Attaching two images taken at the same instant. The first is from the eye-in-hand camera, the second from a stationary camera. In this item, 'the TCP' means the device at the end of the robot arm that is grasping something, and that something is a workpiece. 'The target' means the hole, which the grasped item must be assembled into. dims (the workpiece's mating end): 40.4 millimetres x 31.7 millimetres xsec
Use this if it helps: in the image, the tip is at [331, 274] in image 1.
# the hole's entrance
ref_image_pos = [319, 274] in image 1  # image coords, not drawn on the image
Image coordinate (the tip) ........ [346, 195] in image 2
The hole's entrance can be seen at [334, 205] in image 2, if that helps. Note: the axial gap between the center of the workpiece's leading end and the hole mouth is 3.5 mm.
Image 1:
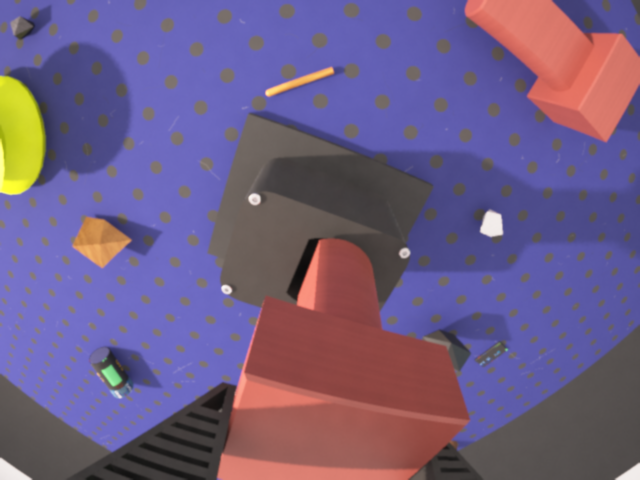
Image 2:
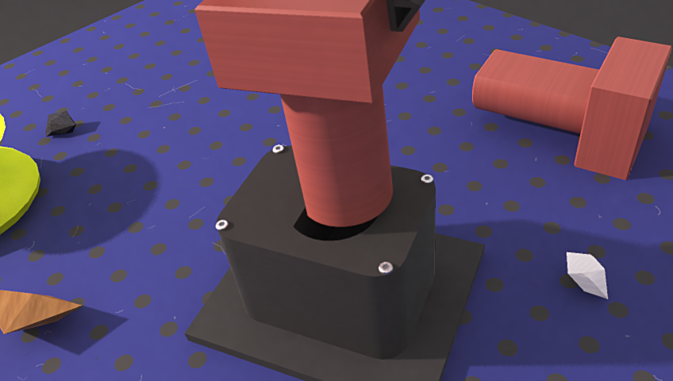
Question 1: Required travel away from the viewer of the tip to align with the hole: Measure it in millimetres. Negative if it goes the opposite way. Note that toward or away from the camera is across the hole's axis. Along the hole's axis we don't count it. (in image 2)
-1.5
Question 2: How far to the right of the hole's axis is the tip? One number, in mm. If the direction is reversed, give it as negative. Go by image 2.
+6.1
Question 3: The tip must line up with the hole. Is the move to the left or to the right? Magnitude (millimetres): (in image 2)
6.1 mm left
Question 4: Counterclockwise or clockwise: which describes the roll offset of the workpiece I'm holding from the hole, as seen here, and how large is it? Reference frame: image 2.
Counterclockwise, 2.5°.
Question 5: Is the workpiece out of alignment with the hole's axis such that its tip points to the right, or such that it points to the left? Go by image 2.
Right
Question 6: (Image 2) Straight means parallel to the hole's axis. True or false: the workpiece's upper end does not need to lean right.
false
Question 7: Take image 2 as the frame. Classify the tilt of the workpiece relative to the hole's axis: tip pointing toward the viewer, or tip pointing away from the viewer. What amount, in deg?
2.0 deg toward
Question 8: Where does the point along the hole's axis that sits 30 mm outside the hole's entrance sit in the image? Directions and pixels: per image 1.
[318, 312]
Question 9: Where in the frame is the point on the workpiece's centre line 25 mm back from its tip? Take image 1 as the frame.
[330, 305]
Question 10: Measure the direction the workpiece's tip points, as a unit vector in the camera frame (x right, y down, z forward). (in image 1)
[0.04, -0.44, 0.90]
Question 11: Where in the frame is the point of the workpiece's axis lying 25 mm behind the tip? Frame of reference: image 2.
[339, 150]
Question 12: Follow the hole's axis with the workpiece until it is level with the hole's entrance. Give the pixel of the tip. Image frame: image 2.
[347, 201]
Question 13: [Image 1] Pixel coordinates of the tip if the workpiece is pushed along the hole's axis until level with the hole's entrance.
[331, 270]
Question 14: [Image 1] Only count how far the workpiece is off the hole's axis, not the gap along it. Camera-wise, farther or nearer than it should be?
Nearer
